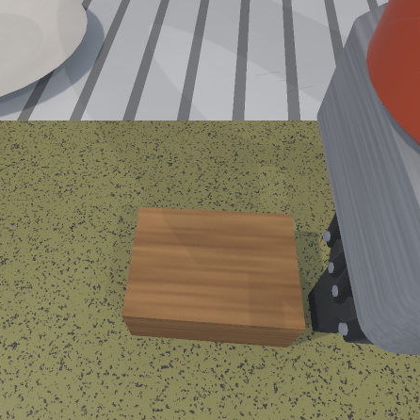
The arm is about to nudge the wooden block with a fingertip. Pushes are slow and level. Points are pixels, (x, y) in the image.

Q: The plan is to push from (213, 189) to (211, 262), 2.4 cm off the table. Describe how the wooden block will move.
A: It slides along with almost no turn.
